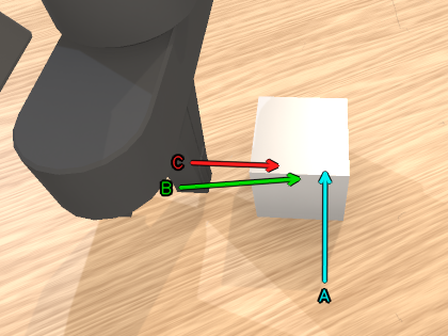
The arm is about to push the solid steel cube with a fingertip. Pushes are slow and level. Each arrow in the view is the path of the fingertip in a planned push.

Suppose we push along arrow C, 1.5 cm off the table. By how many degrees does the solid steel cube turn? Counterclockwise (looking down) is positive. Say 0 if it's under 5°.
0
